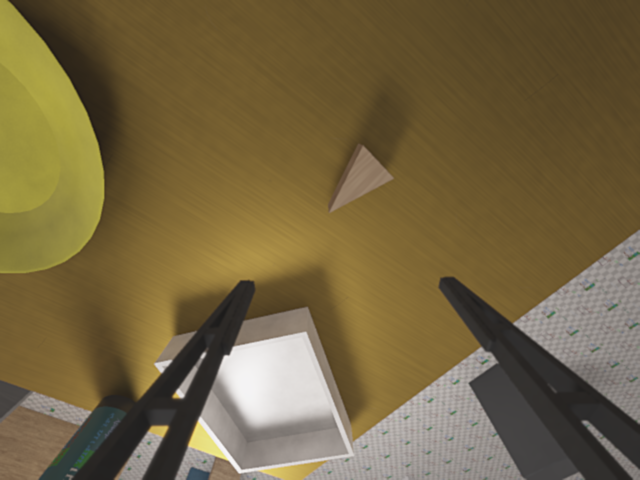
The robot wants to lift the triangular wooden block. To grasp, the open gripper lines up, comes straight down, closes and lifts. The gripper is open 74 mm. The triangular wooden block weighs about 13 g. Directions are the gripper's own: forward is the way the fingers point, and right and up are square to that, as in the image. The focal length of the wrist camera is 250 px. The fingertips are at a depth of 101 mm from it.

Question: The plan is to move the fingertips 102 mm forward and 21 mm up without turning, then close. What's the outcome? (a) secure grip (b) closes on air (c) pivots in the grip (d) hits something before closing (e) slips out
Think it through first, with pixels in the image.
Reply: Open fingertips: (283, 181) and (383, 179)
Their height above the table: 28 mm
Way in: clear.
Between the pads: nothing. They close 5 mm short of it.
Answer: b

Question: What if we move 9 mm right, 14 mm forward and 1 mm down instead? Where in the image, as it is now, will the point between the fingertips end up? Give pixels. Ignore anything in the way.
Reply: (364, 267)

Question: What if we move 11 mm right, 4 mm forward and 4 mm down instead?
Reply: (371, 285)
